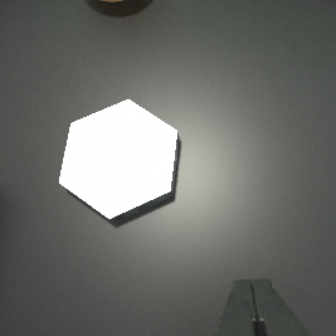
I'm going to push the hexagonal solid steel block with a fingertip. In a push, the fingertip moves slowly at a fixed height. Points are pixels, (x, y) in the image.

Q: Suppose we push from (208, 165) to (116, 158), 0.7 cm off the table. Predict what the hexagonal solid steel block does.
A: It slides along with almost no turn.
